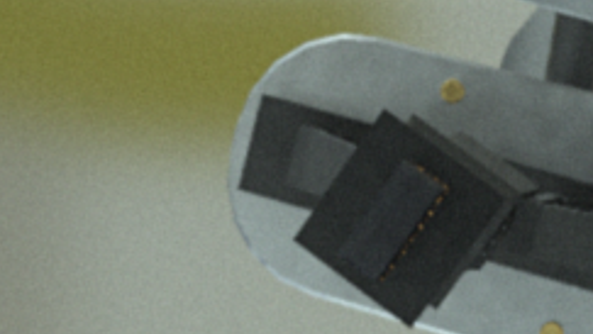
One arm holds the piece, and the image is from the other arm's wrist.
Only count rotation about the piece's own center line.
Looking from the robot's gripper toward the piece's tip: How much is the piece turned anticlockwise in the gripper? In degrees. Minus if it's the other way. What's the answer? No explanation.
+21

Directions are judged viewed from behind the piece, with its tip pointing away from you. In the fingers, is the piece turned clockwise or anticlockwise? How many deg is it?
21 deg anticlockwise

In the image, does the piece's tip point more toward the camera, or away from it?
Toward

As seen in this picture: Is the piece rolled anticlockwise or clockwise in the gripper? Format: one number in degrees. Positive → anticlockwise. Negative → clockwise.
-21

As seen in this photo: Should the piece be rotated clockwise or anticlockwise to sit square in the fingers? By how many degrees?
21 deg anticlockwise
